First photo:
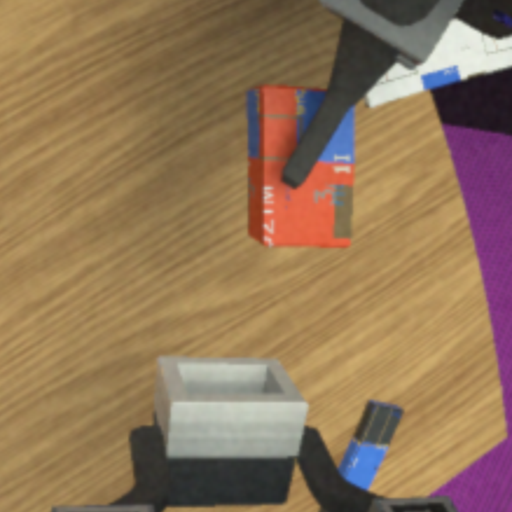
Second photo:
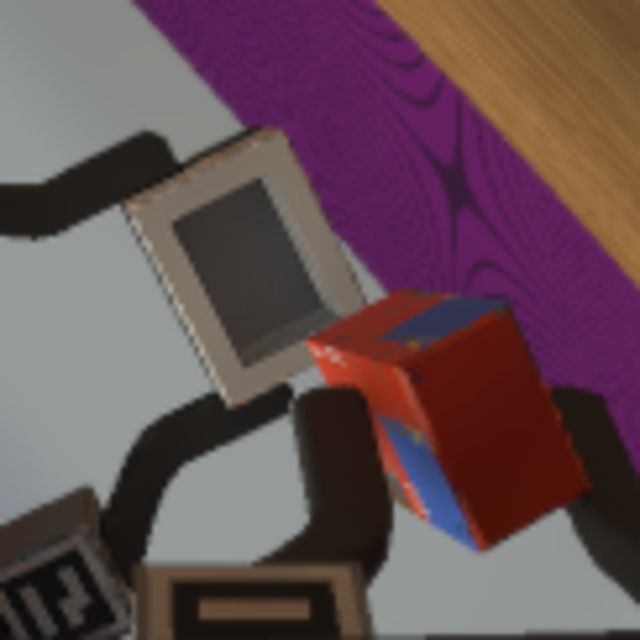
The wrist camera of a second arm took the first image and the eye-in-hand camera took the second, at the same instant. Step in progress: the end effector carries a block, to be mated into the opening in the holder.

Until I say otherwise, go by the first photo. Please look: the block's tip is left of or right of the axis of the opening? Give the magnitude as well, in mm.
Right, 11 mm
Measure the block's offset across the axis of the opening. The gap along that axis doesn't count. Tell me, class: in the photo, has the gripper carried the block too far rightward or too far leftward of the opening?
It has carried it too far rightward.
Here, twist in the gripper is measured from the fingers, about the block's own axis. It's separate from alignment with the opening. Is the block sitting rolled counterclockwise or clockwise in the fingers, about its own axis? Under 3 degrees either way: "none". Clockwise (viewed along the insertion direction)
Counterclockwise
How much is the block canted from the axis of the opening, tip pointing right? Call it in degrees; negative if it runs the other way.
5
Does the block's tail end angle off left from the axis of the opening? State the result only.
Yes
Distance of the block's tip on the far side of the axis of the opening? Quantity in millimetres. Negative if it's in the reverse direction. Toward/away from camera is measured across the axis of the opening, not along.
8
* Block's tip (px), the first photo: (298, 242)
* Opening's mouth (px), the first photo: (230, 378)
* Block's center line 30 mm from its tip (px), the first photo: (299, 97)
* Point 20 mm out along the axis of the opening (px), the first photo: (240, 289)
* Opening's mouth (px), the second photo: (257, 271)
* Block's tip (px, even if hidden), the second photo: (389, 390)
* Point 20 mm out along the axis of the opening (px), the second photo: (286, 292)
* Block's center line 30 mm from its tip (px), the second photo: (491, 427)
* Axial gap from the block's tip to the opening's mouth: 29 mm
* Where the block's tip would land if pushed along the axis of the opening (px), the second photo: (332, 344)
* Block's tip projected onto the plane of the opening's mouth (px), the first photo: (280, 370)
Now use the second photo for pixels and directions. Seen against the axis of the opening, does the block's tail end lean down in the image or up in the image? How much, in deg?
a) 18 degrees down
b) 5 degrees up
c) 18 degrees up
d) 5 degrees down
b
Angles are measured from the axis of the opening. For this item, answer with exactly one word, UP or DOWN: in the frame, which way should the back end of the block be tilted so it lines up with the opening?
DOWN
